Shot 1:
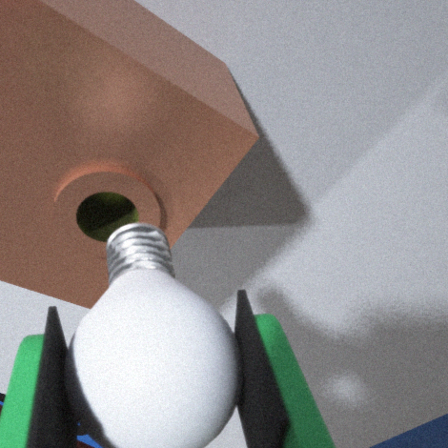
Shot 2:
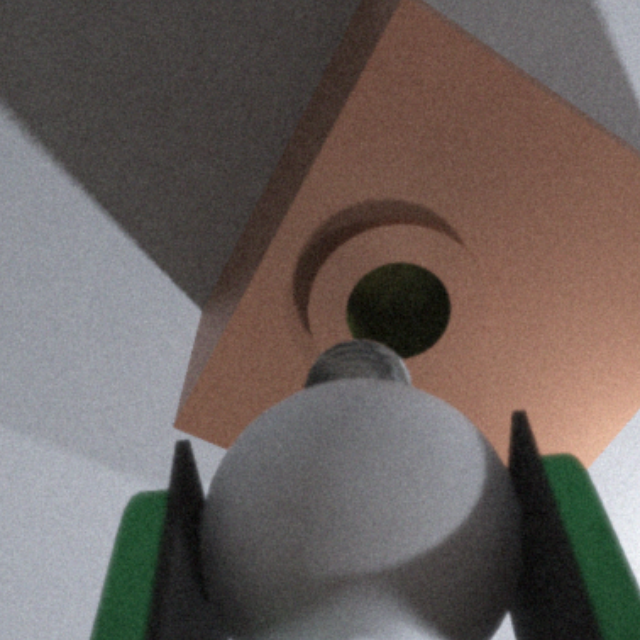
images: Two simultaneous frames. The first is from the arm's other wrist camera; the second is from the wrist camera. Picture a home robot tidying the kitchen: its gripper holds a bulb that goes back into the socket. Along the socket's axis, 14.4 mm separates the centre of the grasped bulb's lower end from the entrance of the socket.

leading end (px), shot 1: (137, 245)
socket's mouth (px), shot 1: (107, 218)
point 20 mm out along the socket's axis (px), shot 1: (108, 275)
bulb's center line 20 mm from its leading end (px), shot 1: (147, 317)
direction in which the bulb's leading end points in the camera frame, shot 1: [-0.14, -0.77, 0.62]
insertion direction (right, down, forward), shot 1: [-0.10, -0.74, 0.66]
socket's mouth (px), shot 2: (398, 312)
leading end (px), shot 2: (358, 385)
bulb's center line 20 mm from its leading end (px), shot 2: (360, 470)
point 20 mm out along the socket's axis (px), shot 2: (414, 382)
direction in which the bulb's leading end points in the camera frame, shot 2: [-0.05, -0.52, 0.85]
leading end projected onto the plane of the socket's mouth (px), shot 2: (353, 335)
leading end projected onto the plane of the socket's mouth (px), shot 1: (134, 205)
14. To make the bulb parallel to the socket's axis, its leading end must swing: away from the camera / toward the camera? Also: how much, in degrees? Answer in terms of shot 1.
3° away
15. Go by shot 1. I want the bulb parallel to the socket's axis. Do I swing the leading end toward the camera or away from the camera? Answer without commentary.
away
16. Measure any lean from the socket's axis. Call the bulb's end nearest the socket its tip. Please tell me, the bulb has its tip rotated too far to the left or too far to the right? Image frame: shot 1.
Too far to the left.
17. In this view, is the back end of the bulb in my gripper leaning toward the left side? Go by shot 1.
No
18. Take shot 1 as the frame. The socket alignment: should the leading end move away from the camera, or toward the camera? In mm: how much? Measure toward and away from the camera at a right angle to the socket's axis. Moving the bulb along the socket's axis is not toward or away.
3.5 mm away
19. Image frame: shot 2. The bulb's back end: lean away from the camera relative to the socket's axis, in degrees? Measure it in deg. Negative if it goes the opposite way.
-3
